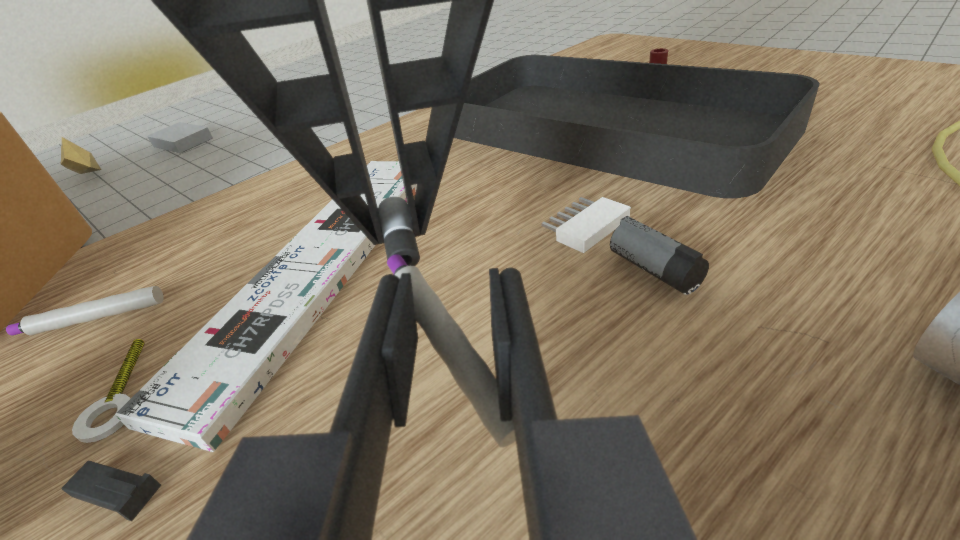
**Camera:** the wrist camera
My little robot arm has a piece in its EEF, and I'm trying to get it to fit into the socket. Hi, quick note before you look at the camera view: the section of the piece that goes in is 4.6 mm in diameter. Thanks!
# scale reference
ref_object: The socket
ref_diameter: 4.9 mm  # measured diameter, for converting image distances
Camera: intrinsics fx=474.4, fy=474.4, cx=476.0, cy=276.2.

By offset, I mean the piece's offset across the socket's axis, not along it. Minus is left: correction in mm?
2.8 mm

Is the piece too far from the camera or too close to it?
Too close to the camera, by 1.9 mm.

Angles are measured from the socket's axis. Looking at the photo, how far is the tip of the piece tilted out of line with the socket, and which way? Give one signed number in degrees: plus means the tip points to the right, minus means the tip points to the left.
-18°

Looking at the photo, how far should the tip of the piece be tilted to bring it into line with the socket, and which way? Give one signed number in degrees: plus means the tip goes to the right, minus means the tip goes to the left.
18°

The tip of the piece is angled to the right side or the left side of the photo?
It is angled to the left side.
